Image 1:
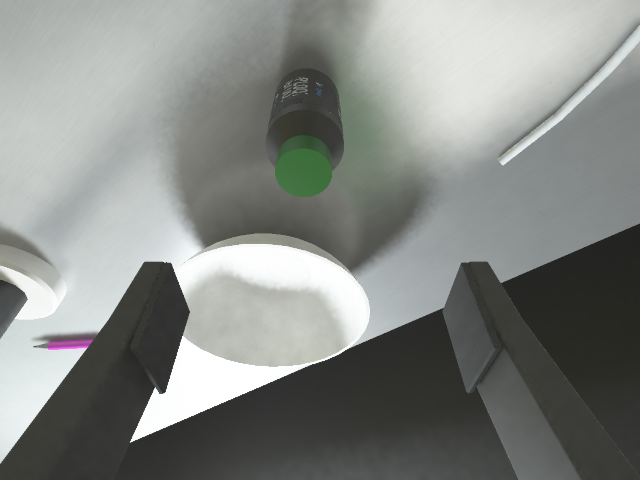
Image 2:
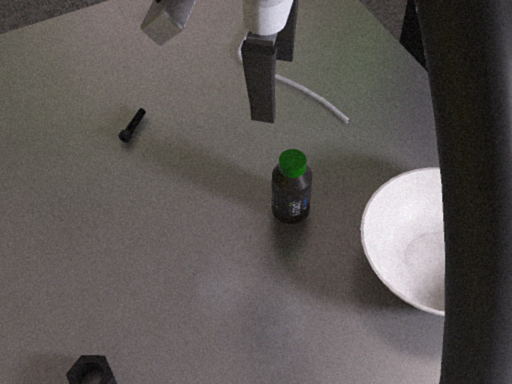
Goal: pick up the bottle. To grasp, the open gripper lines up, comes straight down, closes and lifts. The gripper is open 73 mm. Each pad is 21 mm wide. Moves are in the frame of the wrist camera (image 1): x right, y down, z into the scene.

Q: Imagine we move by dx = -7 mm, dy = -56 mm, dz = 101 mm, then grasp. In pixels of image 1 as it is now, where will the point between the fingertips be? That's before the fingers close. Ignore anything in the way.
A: (305, 160)

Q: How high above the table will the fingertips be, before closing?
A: 64 mm

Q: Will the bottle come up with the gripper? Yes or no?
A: Yes
